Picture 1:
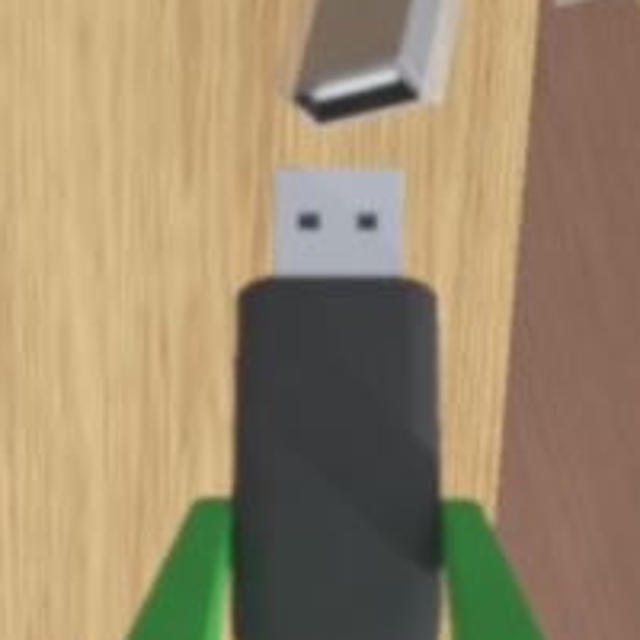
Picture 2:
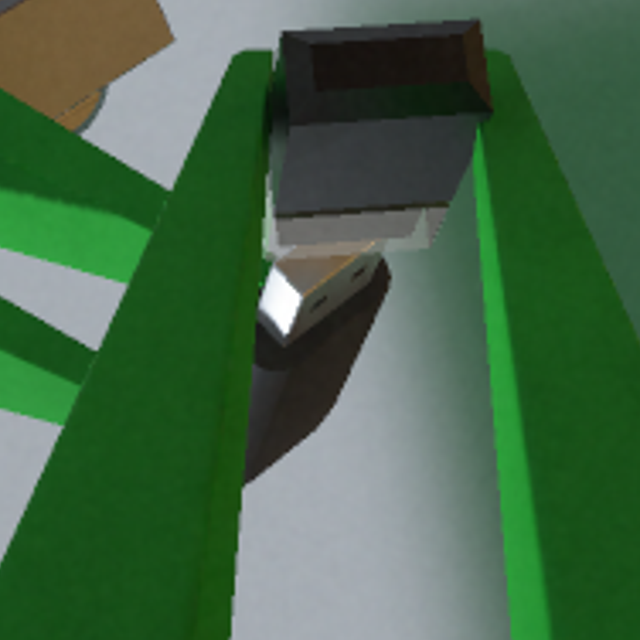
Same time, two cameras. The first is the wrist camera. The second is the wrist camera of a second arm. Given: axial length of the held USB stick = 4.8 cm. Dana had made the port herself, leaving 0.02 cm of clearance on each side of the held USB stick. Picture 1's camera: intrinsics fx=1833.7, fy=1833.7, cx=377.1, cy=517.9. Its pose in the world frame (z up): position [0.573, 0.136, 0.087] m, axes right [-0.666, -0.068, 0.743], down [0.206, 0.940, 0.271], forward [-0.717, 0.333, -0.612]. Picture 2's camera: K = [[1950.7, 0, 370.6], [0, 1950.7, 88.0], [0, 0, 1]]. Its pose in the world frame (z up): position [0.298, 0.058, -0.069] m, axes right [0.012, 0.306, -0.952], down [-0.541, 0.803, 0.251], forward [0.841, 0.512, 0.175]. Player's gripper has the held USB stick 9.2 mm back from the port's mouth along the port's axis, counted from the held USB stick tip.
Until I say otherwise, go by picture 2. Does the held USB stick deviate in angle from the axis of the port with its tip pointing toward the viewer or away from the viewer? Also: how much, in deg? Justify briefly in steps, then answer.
Tip at (333, 245)
30 mm back along its center line: (285, 369)
If it were straight, that would be at (310, 321)
The difference has a component of 54.5 px toward the viewer
At about 9.04 px/mm, that's 54.5 / 9.04 = 6.0 mm
Its rear end leans asin(6.0 / 30) = 12° that way, so its tip points away from the viewer
Answer: Away, 12°

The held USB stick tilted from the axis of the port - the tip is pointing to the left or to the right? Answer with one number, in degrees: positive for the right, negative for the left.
+2

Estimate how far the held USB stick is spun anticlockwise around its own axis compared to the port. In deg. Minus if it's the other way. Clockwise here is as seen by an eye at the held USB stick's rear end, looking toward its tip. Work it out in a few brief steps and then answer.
Across its tip, its midline runs from (318, 228) to (349, 262)
Matched to the port, that would run from (330, 224) to (336, 266)
So it's rolled about 35° clockwise
Answer: -35

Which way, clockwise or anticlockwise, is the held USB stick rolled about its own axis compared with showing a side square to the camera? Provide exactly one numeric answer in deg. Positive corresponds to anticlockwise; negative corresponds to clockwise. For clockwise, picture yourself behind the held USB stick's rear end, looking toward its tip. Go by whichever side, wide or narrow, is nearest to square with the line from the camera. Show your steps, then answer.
Across its tip, its midline runs from (318, 228) to (349, 262)
Square to the camera, that would run from (311, 236) to (355, 254)
So it's rolled about 29° anticlockwise
Answer: +29
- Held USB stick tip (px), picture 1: (338, 178)
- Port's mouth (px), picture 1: (355, 98)
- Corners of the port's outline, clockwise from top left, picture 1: (289, 96), (395, 69), (422, 99), (317, 125)
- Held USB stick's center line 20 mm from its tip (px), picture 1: (337, 375)
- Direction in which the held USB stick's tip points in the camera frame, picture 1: [0.00, -0.95, 0.32]
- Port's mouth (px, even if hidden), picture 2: (343, 216)
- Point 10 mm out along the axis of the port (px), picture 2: (333, 247)
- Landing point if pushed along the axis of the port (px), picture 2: (342, 217)
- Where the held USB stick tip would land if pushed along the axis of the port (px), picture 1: (356, 98)
